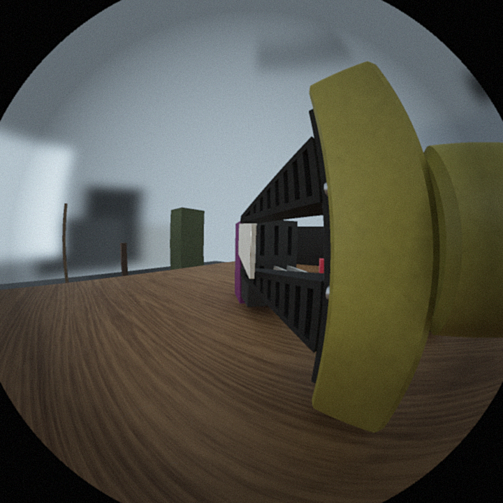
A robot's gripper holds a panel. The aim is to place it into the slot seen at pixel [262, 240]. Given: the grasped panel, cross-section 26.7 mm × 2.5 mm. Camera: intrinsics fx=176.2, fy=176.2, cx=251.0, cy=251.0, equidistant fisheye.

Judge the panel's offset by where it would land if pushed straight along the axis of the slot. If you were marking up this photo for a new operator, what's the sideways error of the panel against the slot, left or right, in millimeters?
Left, 21.3 mm

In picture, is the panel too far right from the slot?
No

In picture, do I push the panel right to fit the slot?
Yes

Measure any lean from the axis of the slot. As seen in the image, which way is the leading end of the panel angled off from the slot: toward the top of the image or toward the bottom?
top

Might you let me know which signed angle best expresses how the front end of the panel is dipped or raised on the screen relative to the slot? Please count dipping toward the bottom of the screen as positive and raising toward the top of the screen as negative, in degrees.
-5°

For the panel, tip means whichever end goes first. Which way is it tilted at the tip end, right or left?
right

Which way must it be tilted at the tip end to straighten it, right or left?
left

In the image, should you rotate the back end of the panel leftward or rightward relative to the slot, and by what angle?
Rightward, 5°
